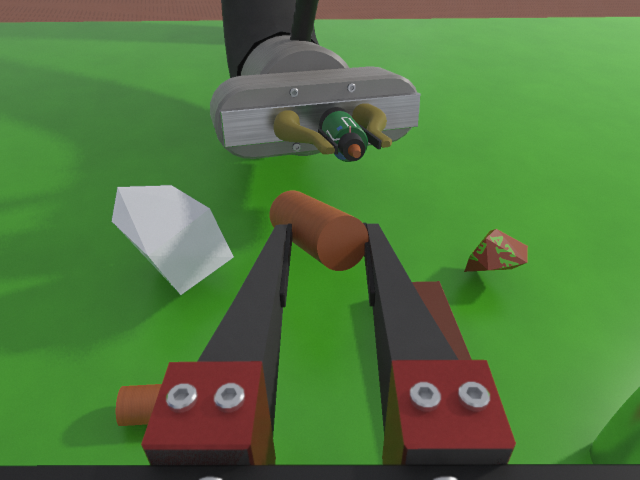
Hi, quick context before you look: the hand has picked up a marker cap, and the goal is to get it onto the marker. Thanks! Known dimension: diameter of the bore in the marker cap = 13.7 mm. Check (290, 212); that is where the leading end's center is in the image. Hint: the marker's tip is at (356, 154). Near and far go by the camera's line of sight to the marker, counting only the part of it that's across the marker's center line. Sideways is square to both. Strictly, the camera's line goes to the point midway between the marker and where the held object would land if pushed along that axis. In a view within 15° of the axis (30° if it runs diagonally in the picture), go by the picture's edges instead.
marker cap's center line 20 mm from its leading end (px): (313, 225)
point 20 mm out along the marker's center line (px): (367, 169)
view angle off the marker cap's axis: 25 deg
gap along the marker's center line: 51.5 mm
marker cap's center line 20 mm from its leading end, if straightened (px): (297, 239)
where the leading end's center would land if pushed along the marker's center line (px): (279, 164)
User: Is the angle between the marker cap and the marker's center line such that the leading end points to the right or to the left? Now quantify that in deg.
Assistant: left, 19 deg
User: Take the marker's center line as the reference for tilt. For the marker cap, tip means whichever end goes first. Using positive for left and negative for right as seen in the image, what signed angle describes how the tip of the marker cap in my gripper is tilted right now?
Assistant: 19°
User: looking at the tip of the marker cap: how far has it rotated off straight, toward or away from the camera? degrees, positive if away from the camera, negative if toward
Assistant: +4°
